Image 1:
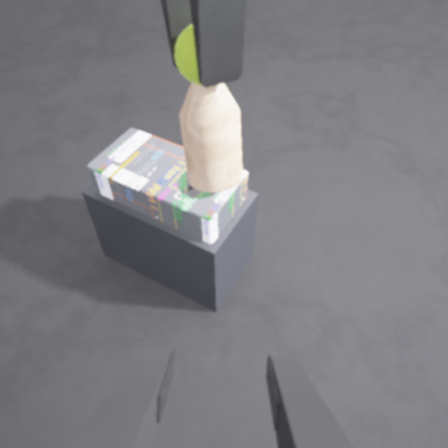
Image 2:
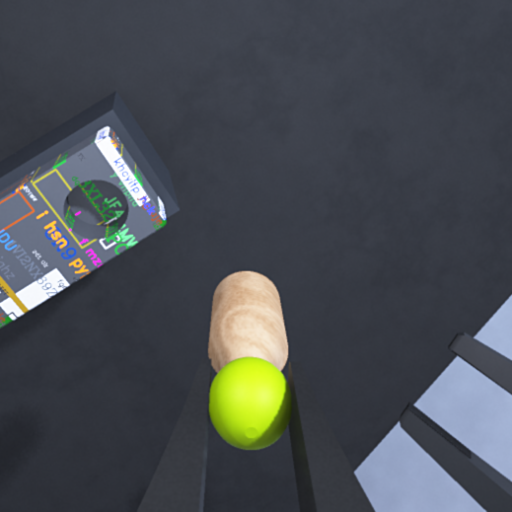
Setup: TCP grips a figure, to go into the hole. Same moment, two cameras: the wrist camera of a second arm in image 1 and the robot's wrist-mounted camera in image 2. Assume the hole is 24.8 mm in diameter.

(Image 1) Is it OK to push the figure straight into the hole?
No. Tilt the figure's back end 3.0° right and 11.6° to the near side, pivoting on its leading end. Move the figure 7.6 mm left and 50.7 mm to the far side. Then push it straight in.
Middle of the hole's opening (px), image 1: (199, 183)
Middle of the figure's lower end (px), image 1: (215, 178)
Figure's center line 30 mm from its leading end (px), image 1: (208, 105)
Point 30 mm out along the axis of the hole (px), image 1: (196, 140)
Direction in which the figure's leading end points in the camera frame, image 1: [0.06, 0.79, 0.61]
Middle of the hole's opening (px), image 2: (96, 210)
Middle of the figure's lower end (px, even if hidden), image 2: (246, 301)
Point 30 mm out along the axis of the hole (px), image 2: (90, 240)
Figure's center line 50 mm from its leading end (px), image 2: (250, 410)
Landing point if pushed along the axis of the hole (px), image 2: (219, 238)
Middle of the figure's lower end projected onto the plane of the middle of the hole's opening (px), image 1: (216, 255)
